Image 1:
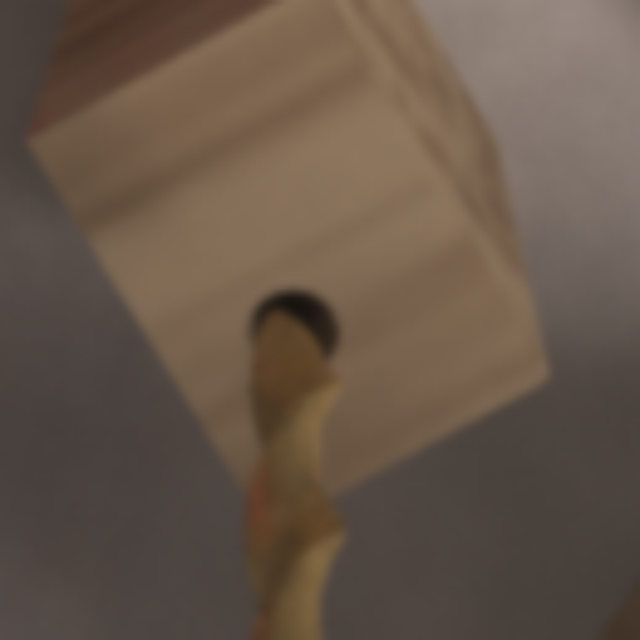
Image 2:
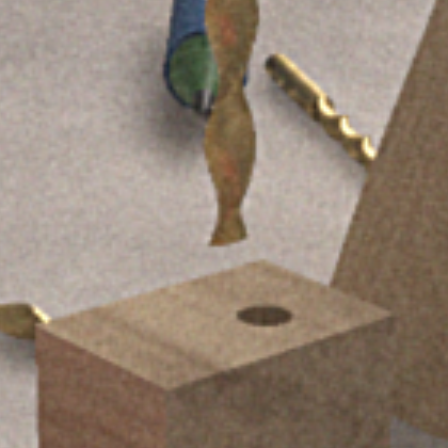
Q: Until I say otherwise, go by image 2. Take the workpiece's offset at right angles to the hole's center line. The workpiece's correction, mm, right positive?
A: 4.4 mm

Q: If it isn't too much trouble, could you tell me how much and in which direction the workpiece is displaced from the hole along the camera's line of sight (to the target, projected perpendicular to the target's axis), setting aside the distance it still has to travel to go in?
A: 0.7 mm toward the camera
